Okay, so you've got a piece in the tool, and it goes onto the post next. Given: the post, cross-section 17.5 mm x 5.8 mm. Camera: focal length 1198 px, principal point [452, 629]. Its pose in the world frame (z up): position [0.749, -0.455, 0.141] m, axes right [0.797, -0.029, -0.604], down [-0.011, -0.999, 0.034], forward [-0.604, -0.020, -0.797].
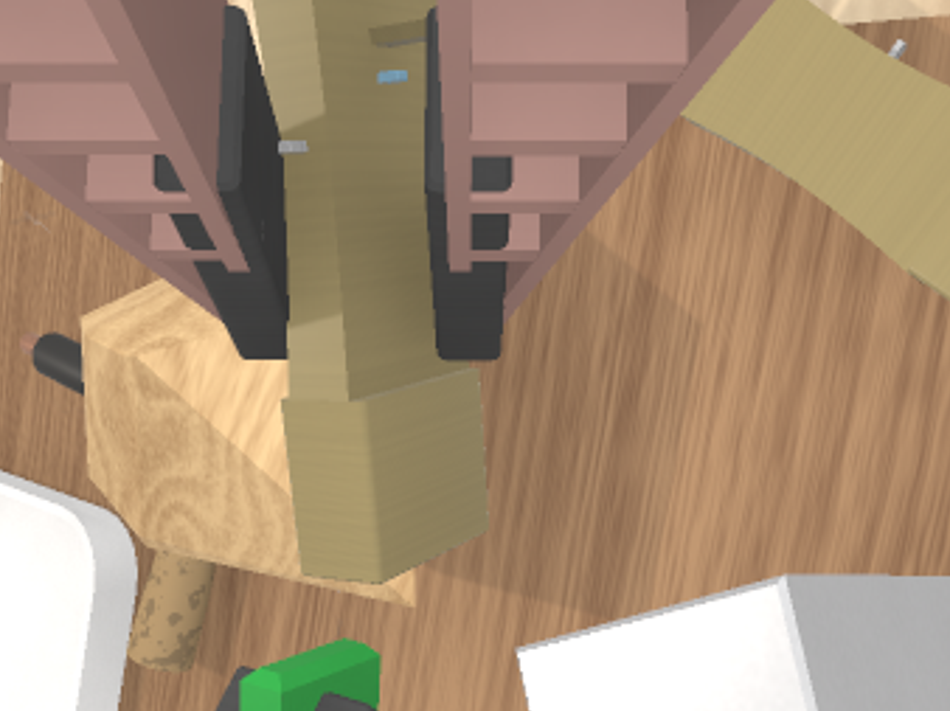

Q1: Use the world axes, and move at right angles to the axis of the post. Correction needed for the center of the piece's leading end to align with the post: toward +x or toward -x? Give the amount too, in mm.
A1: -x, 5.6 mm
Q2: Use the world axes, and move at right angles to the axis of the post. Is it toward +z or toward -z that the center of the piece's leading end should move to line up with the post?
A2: +z
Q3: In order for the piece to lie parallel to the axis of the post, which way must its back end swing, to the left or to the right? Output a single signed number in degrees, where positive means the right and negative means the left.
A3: 8
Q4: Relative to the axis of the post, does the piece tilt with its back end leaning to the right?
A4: No
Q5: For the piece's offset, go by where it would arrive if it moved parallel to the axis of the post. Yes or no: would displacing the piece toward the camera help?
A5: Yes
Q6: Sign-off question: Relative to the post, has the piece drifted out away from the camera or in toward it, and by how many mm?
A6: Out away from the camera, 1.9 mm
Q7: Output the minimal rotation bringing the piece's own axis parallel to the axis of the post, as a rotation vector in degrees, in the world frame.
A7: [-6, 2, -5]
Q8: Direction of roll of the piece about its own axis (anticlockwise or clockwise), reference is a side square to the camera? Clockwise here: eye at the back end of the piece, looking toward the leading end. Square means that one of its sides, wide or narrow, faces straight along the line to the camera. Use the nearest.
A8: Clockwise
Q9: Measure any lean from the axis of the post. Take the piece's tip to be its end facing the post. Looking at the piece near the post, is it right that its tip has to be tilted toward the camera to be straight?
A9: Yes
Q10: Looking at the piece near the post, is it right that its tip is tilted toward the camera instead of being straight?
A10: No
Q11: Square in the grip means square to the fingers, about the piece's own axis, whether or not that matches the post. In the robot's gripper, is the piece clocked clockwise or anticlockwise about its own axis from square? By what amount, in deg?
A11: Clockwise, 31°
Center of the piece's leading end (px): [399, 552]
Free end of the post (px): [313, 654]
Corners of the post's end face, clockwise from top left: [259, 667], [344, 637], [364, 643], [279, 673]
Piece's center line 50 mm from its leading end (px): [354, 56]
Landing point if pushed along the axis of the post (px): [394, 652]
